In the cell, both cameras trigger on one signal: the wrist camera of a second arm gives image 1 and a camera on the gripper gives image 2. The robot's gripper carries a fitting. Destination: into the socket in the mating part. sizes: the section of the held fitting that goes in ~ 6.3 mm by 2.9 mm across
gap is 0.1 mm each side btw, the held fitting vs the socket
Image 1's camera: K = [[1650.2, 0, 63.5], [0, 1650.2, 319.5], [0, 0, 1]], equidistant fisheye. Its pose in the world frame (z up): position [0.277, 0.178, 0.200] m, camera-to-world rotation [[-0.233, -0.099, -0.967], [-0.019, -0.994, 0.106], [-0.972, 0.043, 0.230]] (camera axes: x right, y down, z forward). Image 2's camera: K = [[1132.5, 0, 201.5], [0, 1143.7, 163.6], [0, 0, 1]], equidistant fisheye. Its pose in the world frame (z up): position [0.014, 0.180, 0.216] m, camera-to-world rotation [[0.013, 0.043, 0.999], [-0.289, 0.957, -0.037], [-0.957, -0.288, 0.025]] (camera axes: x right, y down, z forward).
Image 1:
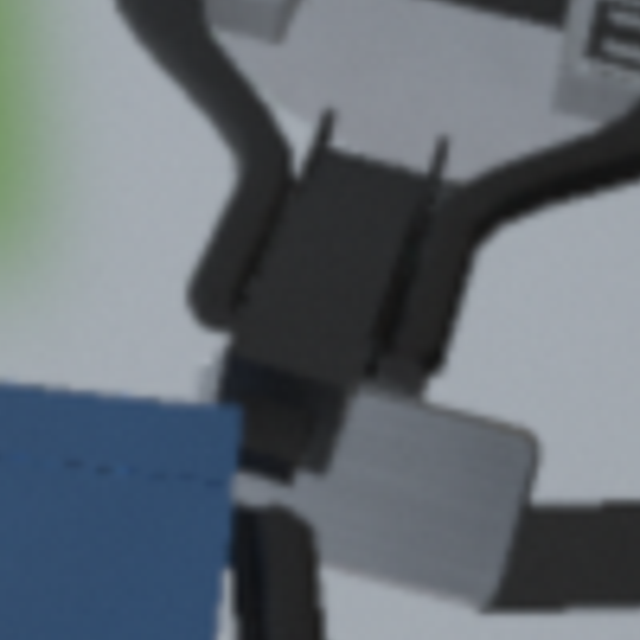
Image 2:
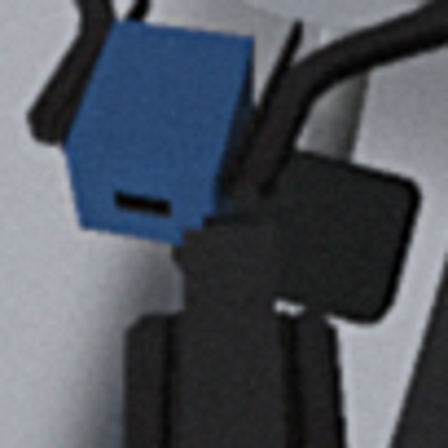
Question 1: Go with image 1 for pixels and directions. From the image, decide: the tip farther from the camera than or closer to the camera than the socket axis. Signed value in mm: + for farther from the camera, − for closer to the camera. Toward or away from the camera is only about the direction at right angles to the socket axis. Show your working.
Tip at (255, 463), socket at (109, 453)
Gap along the axis ≈ 1.1 mm
Pushed straight in, it lands at (254, 475)
Its miss has a component of 4.3 px farther from the camera
Scale that way ≈ 7.8 px/mm
Offset = 4.3 / 7.8 = 0.6 mm
Answer: 0.6
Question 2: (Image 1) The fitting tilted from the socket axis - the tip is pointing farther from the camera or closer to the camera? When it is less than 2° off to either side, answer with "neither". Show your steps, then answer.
Tip at (255, 463)
30 mm back along its center line: (344, 254)
If it were straight, that would be at (277, 191)
The difference has a component of 44.4 px farther from the camera
At about 7.95 px/mm, that's 44.4 / 7.95 = 5.6 mm
Its back end leans asin(5.6 / 30) = 11° that way, so its tip points closer to the camera
Answer: Closer
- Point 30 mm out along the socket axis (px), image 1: (152, 181)
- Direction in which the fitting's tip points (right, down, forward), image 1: [-0.36, 0.56, -0.75]
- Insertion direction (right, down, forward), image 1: [-0.14, 0.75, -0.65]
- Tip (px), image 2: (228, 222)
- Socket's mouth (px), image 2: (142, 204)
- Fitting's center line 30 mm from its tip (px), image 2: (233, 420)
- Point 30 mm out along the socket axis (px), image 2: (74, 418)
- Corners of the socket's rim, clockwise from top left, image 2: (116, 193), (167, 201), (168, 216), (118, 208)
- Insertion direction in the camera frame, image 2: [0.22, -0.75, 0.62]
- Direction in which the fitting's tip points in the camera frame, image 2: [0.00, -0.63, 0.78]
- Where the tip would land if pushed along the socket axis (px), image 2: (230, 215)
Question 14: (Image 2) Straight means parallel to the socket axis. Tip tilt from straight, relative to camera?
14° away from the camera.
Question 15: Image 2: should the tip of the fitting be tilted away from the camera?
no
